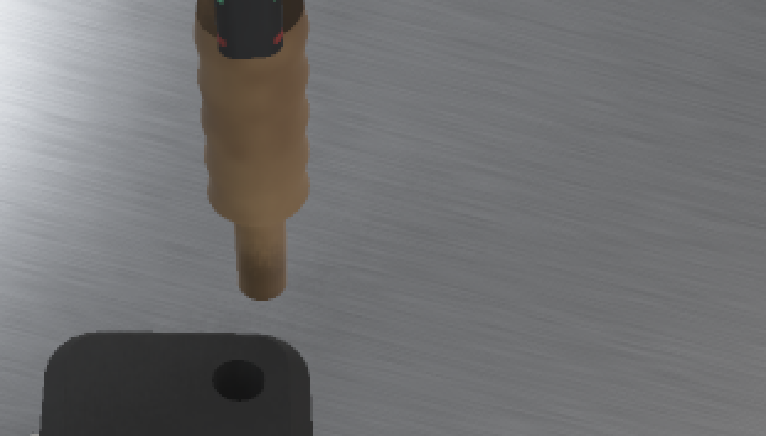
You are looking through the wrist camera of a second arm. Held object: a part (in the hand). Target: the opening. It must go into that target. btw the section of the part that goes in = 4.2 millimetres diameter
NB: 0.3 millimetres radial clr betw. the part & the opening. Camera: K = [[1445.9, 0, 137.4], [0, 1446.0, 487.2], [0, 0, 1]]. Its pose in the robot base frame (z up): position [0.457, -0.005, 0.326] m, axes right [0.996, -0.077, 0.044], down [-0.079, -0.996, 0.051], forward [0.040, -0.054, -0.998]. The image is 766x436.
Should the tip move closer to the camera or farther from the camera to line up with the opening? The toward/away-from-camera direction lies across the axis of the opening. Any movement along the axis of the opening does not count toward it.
Closer
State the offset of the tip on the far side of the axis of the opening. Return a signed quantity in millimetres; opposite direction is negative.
2.3
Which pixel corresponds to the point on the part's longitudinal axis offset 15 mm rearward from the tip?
(256,155)
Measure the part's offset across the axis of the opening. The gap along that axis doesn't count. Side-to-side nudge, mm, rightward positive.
-1.4 mm
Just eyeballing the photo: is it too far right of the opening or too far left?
It's too far right.
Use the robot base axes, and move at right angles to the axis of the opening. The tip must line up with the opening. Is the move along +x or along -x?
-x
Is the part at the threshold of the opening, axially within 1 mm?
No
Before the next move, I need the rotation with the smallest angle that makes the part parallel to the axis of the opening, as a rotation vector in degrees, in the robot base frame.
[-2, 4, -3]
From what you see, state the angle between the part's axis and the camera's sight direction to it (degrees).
40
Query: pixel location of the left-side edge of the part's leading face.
(238,282)
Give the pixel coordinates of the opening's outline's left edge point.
(212,378)
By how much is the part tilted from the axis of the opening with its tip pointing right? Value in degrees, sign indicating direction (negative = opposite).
5
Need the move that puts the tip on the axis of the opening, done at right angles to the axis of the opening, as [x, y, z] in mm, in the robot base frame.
[-1.8, -1.5, 1.2]
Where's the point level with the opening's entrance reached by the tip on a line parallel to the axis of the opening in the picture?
(255,362)
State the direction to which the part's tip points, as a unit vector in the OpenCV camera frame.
[0.10, 0.53, 0.84]
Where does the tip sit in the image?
(262,282)
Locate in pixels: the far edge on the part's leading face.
(264,263)
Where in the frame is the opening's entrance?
(238,380)
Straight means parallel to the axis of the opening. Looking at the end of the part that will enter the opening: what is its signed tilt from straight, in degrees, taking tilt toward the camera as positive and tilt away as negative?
-3°
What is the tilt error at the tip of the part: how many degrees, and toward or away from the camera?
3° away from the camera
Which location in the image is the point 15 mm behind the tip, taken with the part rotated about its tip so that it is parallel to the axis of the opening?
(274,147)
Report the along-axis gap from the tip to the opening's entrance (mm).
10.6
